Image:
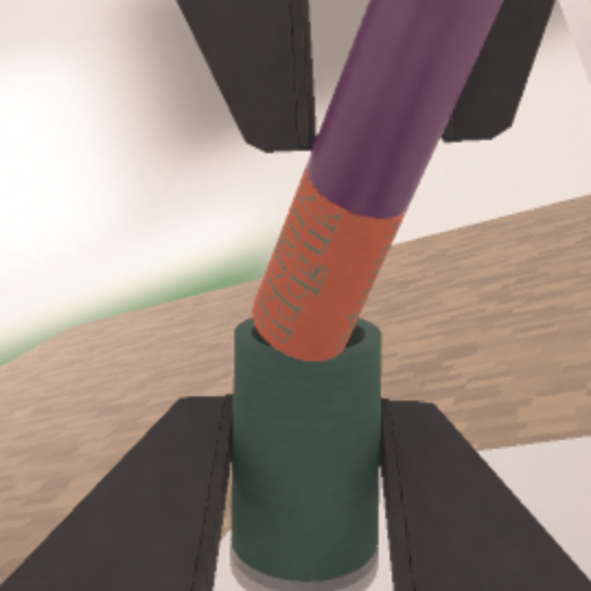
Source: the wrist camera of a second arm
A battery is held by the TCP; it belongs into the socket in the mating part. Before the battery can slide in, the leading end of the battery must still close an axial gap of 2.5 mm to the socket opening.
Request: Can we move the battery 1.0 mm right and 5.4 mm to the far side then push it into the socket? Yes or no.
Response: No. Tilt the battery's tail end 17 degrees left and 26 degrees to the far side, pivoting on its leading end. Then make that move, and push it straight in.

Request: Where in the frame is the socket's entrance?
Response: (308, 331)

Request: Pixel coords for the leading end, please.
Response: (299, 323)

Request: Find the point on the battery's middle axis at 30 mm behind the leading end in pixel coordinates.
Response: (401, 78)

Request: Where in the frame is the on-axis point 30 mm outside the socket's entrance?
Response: (313, 61)

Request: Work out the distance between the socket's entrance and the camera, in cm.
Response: 9.4 cm

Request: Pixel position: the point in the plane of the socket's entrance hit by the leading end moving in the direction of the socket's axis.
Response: (298, 348)

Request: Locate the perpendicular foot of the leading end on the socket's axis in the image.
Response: (308, 308)
